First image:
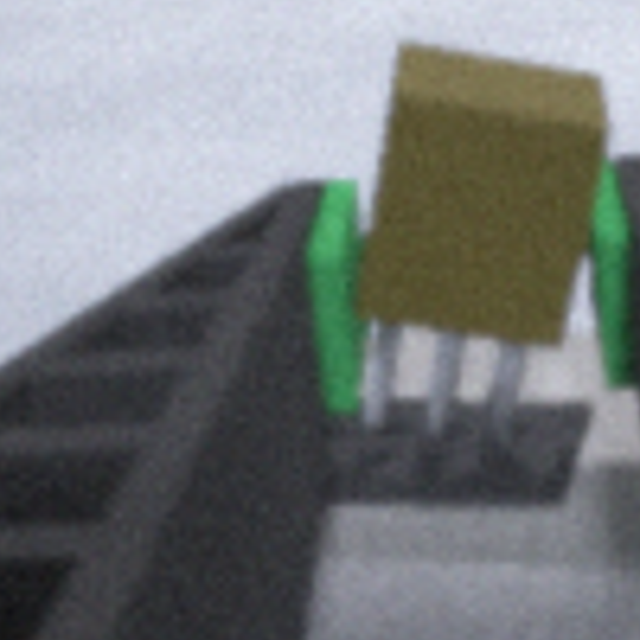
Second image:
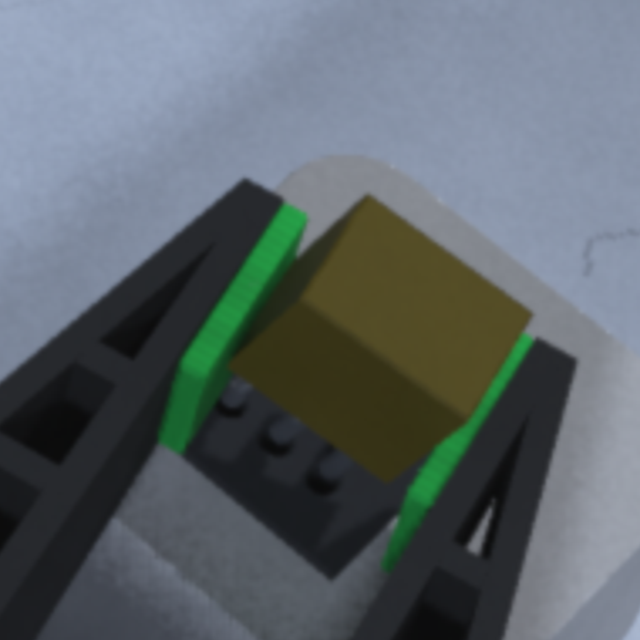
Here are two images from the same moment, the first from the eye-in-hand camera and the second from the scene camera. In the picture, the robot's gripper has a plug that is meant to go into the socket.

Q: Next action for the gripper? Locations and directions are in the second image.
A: Tilt the plug's top 13° left and 11° away from the camera, pivoting on its bottom. Turn it 12° clockwise, as seen from its top. Shift the plug 1 mm away from the camera. Then slide it straight in.
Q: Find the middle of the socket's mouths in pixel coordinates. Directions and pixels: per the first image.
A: (444, 442)
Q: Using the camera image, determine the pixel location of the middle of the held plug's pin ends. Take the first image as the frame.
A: (438, 411)
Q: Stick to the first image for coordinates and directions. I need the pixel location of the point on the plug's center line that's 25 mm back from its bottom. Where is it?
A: (490, 137)
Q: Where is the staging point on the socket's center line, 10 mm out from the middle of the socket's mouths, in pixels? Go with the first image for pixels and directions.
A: (432, 333)
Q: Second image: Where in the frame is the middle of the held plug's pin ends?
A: (295, 408)
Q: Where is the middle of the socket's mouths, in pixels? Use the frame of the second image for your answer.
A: (295, 422)
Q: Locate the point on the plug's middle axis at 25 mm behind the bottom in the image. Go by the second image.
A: (398, 322)
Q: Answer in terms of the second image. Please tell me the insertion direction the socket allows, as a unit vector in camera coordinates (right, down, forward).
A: [-0.09, 0.64, 0.76]
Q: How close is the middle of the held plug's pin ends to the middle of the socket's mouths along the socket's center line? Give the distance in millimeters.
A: 3 mm
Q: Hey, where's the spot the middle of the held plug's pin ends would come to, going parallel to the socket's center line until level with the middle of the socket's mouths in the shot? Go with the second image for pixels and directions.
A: (289, 429)
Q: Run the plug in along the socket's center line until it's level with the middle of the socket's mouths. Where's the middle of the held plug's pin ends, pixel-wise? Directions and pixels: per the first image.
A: (442, 447)
